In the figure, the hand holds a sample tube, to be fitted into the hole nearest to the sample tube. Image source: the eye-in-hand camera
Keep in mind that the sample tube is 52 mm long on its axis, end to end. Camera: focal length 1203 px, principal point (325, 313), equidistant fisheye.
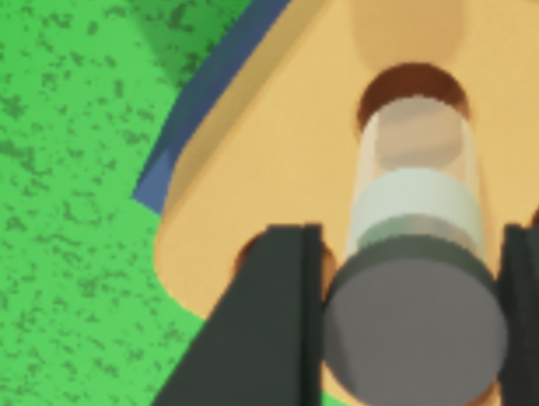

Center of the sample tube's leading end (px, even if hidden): (418, 148)
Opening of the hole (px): (414, 117)
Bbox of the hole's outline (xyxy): [357, 64, 470, 169]
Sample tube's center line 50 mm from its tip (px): (413, 332)
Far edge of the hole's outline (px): (423, 168)
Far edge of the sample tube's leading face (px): (426, 194)
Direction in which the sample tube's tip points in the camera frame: [0.08, -0.52, 0.85]
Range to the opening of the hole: 18.2 cm
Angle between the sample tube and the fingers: 13 degrees
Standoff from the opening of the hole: 9.8 mm
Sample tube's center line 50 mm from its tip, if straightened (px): (449, 329)
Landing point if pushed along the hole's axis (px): (413, 123)

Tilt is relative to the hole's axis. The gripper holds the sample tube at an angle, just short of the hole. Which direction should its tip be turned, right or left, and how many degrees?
Left, 4 degrees

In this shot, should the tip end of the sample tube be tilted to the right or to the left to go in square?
It should be tilted to the left.
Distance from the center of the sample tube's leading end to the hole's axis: 0.9 mm
